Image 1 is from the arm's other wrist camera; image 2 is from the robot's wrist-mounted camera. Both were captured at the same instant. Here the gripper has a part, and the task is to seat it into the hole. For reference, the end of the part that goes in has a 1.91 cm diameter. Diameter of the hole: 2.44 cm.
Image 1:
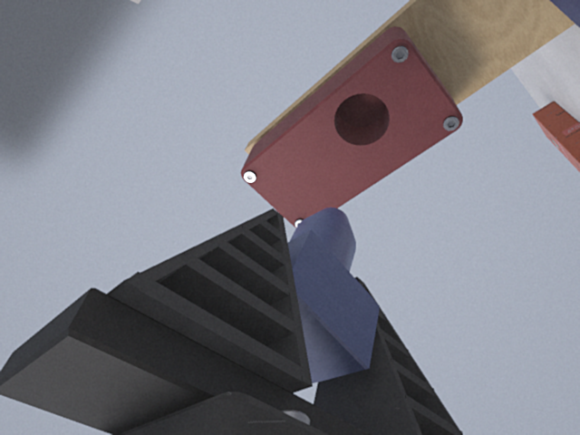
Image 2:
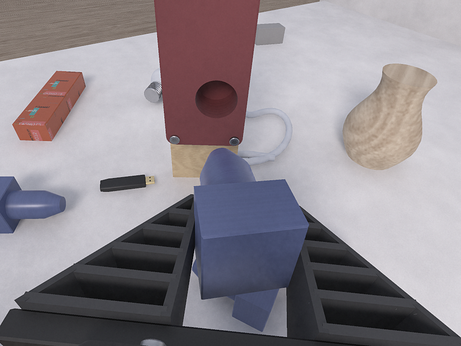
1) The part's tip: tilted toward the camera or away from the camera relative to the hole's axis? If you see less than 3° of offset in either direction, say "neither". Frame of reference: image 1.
neither
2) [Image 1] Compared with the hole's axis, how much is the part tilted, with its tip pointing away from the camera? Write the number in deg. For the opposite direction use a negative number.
2
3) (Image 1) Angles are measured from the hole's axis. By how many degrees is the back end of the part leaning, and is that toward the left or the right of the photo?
10°, toward the left.
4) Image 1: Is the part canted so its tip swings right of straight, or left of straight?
Right
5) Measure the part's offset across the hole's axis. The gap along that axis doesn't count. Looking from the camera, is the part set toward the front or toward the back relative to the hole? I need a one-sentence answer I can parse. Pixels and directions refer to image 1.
It is set toward the back.
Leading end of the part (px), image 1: [333, 220]
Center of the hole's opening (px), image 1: [361, 120]
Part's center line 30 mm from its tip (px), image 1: [307, 284]
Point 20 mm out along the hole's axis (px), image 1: [362, 139]
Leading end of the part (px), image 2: [220, 158]
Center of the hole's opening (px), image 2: [216, 100]
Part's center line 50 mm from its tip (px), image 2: [251, 266]
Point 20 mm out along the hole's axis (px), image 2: [217, 119]
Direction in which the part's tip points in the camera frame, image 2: [-0.19, -0.60, 0.77]
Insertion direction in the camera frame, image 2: [-0.05, -0.69, 0.72]
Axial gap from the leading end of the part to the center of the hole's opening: 65 mm
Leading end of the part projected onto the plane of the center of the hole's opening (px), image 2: [217, 80]
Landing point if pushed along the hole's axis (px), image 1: [340, 136]
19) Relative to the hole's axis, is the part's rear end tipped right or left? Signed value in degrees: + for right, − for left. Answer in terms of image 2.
8
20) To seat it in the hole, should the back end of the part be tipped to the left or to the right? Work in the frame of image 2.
left
